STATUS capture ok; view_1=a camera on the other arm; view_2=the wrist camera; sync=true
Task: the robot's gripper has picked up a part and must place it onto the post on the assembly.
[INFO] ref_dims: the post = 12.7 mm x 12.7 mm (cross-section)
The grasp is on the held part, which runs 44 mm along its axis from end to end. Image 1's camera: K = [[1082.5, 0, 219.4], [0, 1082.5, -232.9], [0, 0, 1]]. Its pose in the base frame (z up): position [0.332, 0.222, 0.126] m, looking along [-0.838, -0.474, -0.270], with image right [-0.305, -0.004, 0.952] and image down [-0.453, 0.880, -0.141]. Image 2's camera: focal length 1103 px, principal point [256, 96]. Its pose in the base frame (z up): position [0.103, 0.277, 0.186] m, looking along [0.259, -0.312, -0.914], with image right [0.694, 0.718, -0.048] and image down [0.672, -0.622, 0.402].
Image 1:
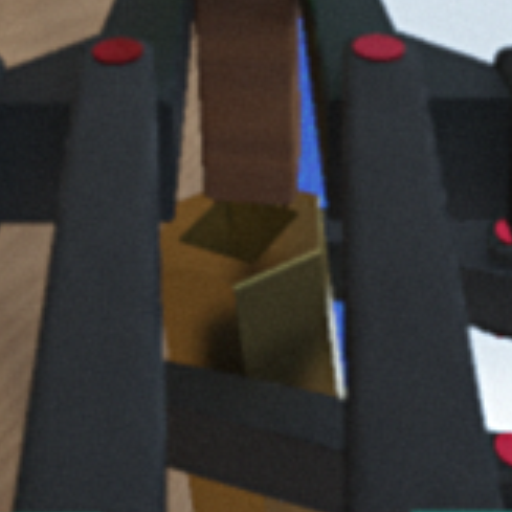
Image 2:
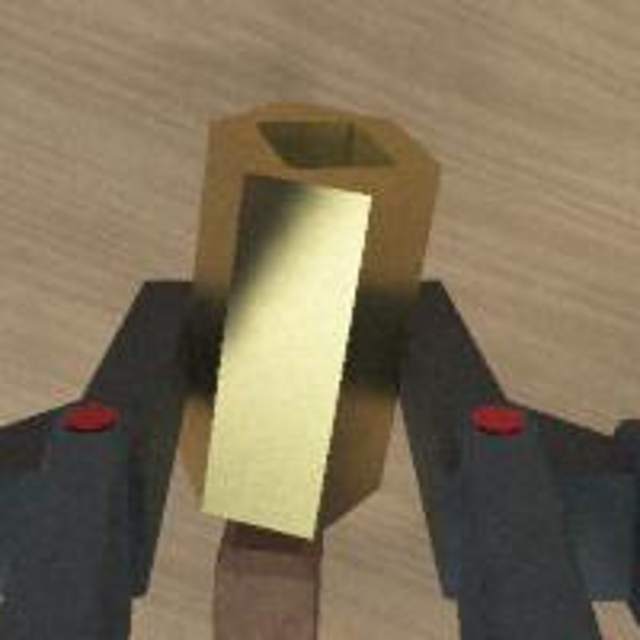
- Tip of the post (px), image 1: [254, 181]
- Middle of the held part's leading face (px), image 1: [239, 226]
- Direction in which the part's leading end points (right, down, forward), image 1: [-0.13, -0.97, -0.18]
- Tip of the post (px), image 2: [271, 530]
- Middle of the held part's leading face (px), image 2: [275, 465]
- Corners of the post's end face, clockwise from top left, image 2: [236, 502], [316, 510], [309, 561], [223, 551]
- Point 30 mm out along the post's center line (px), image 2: [279, 309]
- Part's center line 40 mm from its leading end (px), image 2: [319, 179]
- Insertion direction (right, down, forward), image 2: [-0.03, 0.97, 0.23]
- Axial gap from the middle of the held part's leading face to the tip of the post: 0.77 cm
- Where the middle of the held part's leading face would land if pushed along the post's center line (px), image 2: [273, 519]
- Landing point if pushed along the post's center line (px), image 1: [237, 180]

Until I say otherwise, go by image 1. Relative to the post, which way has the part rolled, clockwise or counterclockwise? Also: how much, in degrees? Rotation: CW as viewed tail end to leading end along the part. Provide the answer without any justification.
Counterclockwise, 25.8 degrees

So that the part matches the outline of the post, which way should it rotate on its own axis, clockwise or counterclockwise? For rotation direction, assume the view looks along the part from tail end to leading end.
Clockwise

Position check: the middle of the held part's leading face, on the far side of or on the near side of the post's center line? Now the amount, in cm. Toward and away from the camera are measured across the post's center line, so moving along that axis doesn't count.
Far side, 0.03 cm

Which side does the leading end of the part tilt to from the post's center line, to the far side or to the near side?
Far side

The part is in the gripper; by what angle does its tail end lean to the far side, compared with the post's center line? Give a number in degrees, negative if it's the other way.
-6.8

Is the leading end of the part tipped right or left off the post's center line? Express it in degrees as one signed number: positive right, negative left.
-5.4

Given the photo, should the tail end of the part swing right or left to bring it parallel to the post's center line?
Left
